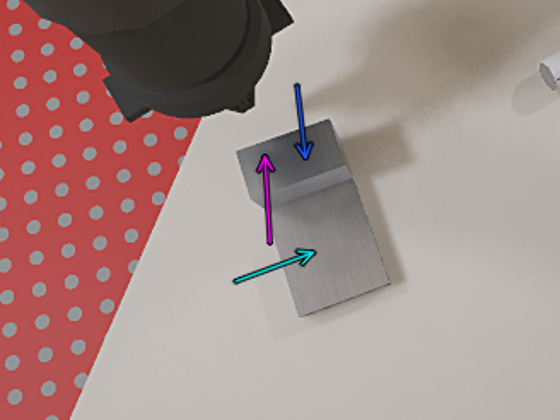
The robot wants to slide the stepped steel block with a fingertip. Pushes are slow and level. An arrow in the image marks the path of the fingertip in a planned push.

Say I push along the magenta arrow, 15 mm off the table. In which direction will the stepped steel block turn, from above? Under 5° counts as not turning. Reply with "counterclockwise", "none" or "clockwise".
clockwise

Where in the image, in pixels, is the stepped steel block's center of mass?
[310, 198]

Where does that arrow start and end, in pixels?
From [270, 243] to [264, 156]
